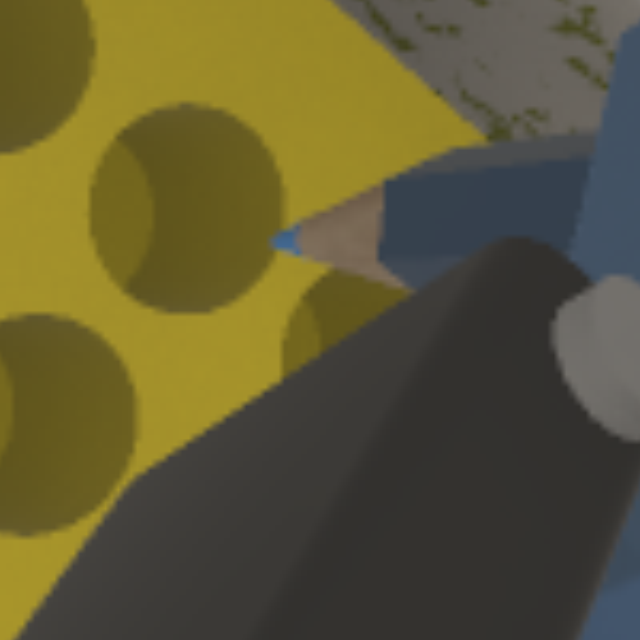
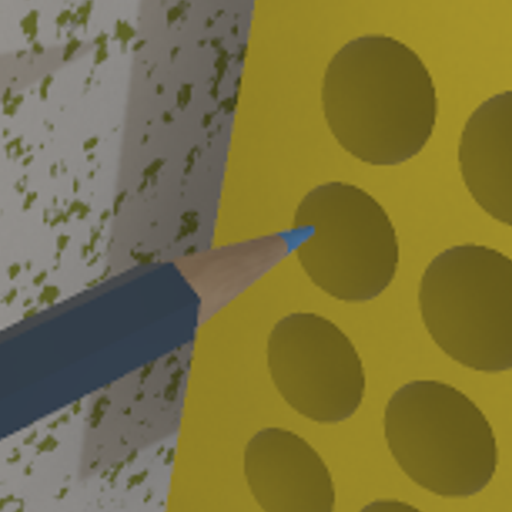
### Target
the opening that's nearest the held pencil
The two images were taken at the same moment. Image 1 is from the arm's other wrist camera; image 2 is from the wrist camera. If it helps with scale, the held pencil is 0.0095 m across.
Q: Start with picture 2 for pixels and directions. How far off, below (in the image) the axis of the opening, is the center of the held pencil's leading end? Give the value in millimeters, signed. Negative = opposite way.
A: -2.8
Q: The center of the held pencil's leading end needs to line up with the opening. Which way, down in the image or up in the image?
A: Down
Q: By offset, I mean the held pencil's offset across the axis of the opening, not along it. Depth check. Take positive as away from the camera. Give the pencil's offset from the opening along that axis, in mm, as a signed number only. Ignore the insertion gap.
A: -2.6
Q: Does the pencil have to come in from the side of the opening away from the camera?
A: No
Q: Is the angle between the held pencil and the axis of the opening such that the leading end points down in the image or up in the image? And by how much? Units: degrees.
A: Up, 2°
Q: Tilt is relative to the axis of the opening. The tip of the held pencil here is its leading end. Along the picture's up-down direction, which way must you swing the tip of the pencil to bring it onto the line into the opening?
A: Downward
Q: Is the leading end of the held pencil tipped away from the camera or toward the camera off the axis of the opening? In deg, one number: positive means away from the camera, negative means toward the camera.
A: -1
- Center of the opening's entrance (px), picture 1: (189, 208)
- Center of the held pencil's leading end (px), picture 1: (278, 241)
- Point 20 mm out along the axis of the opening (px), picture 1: (333, 200)
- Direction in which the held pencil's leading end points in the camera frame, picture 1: [-0.61, 0.10, 0.79]
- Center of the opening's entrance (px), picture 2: (343, 242)
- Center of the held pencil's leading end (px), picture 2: (311, 229)
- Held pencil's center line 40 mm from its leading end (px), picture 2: (39, 364)
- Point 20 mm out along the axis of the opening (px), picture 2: (222, 298)
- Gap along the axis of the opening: 6.6 mm
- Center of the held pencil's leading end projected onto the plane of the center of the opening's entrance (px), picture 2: (350, 212)
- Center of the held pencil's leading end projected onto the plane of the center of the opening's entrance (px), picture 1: (232, 242)
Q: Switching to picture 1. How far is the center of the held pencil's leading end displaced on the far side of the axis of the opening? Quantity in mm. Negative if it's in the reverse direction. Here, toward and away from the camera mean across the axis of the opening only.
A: 3.0
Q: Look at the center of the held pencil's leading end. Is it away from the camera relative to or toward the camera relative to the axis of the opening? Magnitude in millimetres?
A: Away, 3.0 mm
